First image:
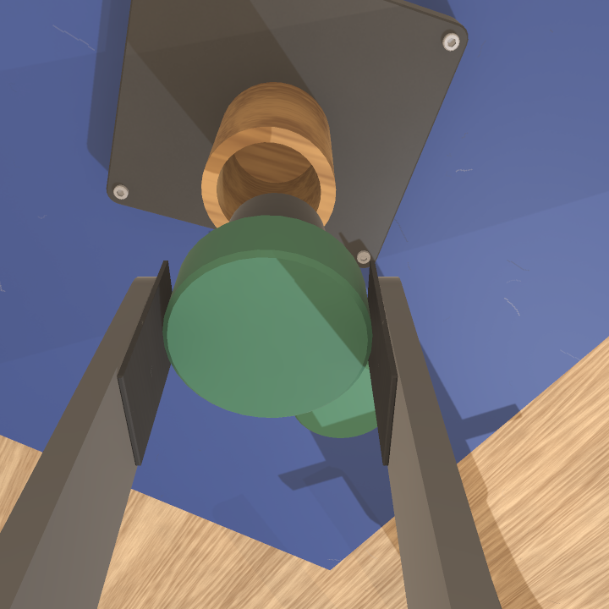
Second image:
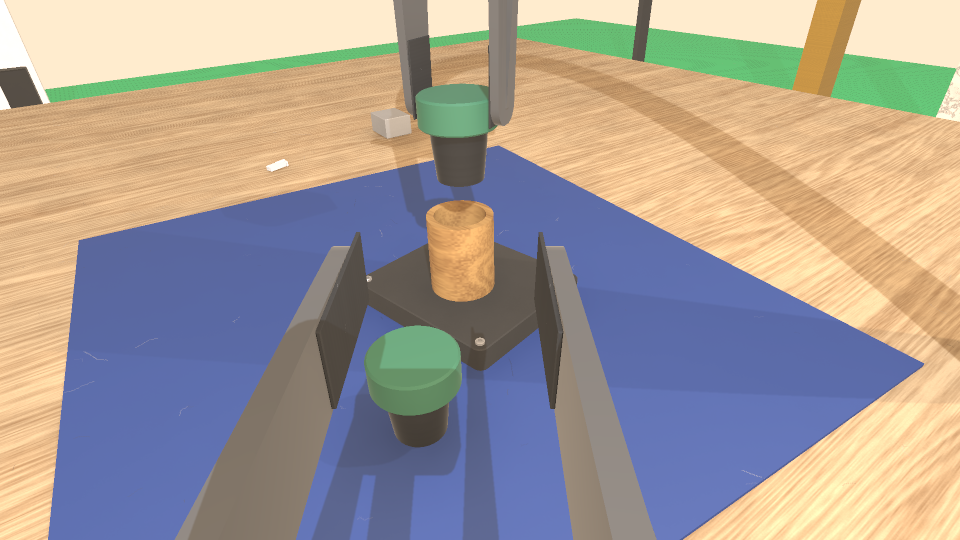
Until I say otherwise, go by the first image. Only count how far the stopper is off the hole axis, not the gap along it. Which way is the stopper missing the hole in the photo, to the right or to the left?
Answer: It's missing it to the right.

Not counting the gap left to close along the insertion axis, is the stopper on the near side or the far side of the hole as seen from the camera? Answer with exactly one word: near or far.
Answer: far

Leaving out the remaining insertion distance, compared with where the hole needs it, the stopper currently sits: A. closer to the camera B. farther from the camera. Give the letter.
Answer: B
